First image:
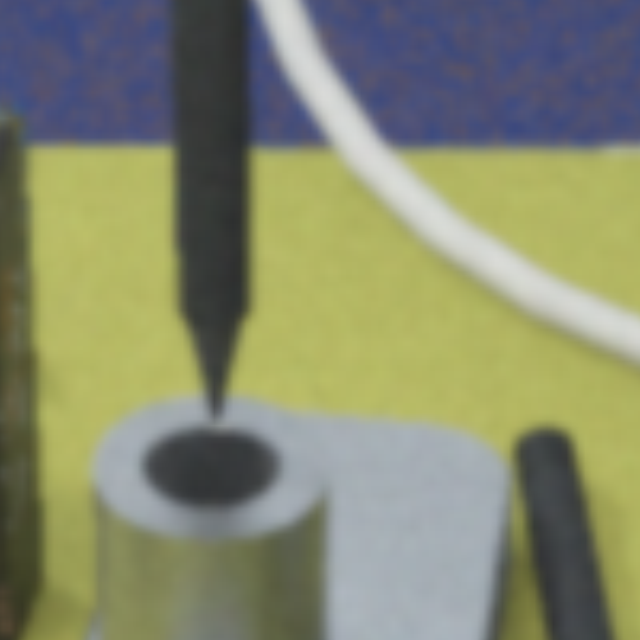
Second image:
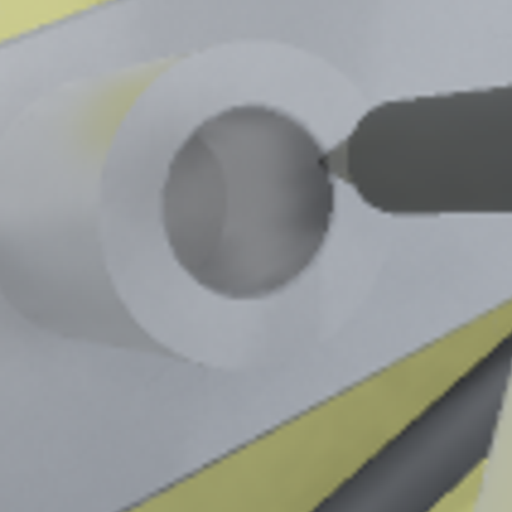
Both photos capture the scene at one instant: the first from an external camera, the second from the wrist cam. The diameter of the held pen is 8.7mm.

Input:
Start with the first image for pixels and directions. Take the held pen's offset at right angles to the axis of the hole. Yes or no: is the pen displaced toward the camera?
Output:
No
